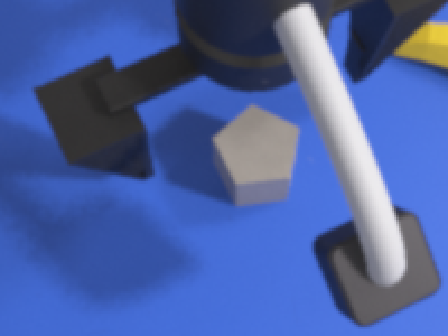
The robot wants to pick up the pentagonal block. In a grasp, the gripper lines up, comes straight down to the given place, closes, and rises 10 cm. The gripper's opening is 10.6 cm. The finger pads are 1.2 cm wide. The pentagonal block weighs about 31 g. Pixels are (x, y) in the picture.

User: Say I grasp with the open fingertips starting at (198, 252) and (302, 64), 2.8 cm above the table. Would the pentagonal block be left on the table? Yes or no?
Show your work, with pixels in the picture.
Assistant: Way in: clear.
The fingers overlap it by 0.4 cm from their tips.
Width at the pads: 3.8 cm
Once gripped, the pads press on it head-on.
Weight: about 31 g
Center of mass: (257, 158), 0.1 cm horizontally from the middle of where it's gripped
The pads can hold that.
Answer: No
